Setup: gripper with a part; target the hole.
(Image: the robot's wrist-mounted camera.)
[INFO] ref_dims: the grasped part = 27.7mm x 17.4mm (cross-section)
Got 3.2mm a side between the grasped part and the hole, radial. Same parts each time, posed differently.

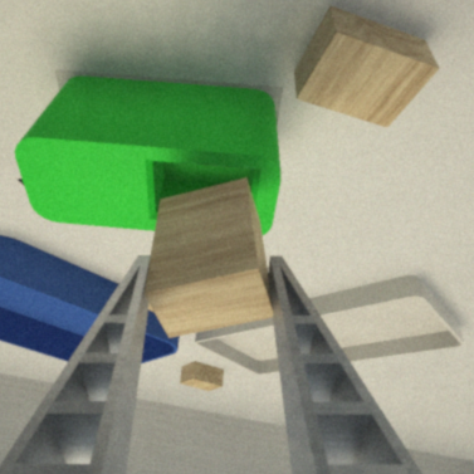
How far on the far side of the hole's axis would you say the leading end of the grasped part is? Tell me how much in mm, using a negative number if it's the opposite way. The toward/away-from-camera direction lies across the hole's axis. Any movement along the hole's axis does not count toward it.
-5.1
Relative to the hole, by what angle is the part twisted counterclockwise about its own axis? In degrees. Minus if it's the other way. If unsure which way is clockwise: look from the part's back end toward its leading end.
19.8
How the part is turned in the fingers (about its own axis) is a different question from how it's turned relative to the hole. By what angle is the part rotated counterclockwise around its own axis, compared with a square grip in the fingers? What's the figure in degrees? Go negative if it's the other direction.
17.4
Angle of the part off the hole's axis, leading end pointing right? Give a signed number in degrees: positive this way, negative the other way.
-3.7
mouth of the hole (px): (201, 195)
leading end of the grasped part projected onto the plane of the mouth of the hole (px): (213, 185)

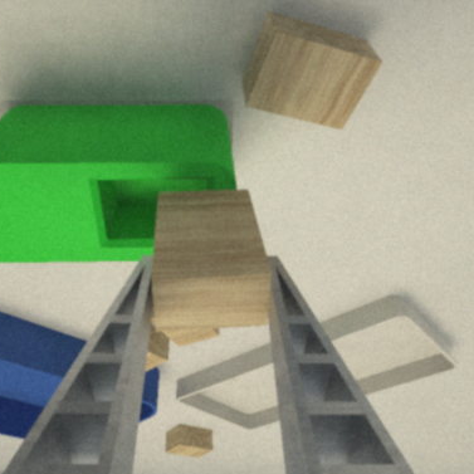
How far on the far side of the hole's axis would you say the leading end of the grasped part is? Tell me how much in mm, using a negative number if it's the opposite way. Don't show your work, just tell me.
-2.2
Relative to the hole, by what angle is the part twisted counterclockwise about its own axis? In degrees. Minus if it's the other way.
0.0
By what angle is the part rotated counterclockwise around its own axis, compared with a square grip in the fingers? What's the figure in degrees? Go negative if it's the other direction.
0.1
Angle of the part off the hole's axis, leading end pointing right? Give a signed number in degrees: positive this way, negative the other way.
-2.4
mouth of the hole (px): (154, 214)
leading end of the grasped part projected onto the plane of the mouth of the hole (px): (203, 211)

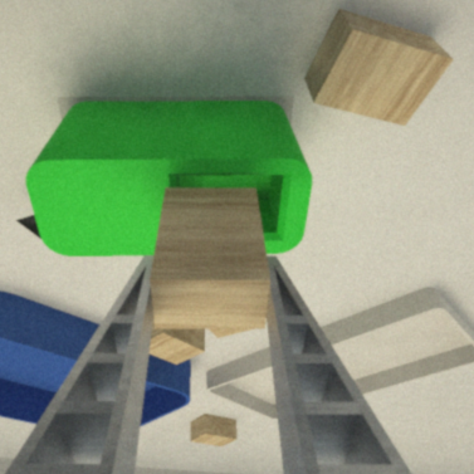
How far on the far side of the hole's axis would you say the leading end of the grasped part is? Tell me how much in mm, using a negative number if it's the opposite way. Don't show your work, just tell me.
-2.6
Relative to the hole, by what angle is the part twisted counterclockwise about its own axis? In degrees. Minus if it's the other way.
0.0
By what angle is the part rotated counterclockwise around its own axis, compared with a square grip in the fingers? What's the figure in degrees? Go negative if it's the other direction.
0.0
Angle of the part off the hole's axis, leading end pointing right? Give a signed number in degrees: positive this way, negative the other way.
1.4
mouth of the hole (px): (229, 209)
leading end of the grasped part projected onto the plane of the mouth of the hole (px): (210, 203)
